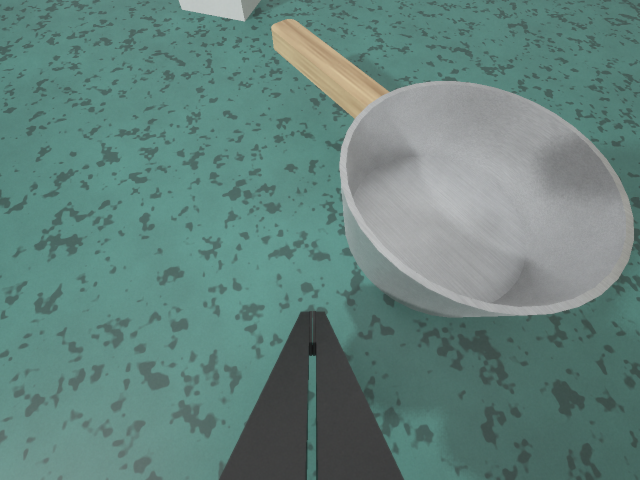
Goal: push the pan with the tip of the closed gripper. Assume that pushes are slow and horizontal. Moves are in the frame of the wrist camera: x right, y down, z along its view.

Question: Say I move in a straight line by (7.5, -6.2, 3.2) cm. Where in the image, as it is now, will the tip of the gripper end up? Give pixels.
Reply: (430, 206)

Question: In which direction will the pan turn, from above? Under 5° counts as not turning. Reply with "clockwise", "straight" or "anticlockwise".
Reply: straight
